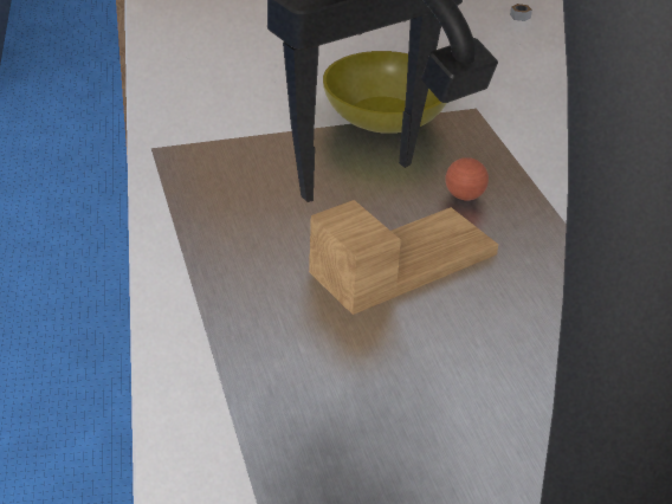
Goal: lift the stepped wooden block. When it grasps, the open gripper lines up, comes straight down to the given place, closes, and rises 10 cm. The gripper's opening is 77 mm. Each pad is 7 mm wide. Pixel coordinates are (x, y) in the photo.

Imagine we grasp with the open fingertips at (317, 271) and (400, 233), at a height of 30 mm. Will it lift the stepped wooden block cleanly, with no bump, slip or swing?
Yes.
